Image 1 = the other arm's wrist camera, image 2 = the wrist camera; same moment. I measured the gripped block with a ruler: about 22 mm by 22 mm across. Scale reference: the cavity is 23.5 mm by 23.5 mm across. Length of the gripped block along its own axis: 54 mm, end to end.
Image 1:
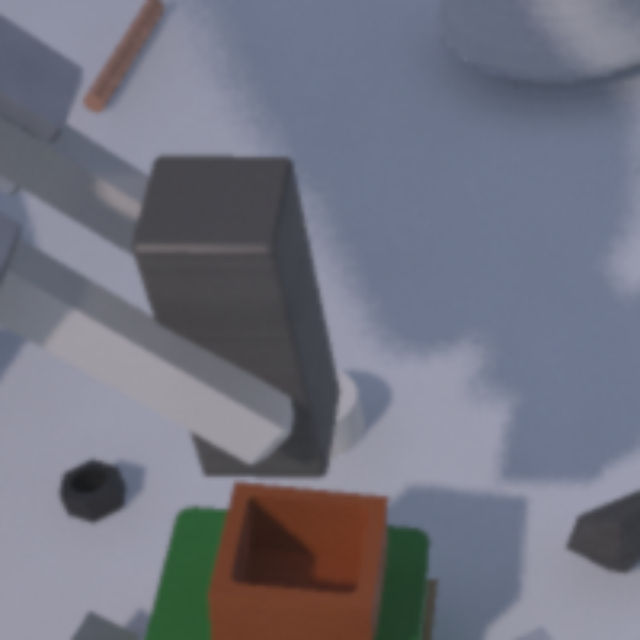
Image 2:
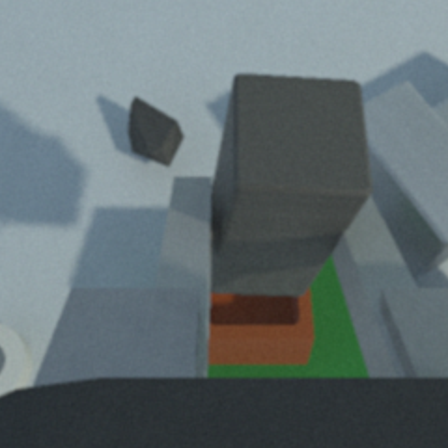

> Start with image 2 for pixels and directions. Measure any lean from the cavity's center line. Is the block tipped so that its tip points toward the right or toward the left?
Its tip points toward the left.

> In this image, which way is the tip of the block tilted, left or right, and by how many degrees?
Left, 6 degrees

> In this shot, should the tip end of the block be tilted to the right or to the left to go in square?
It should be tilted to the right.

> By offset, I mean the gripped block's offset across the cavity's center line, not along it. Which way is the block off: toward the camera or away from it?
Toward the camera, 4.7 mm.

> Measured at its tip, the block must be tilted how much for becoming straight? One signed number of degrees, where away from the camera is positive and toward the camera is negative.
-7°
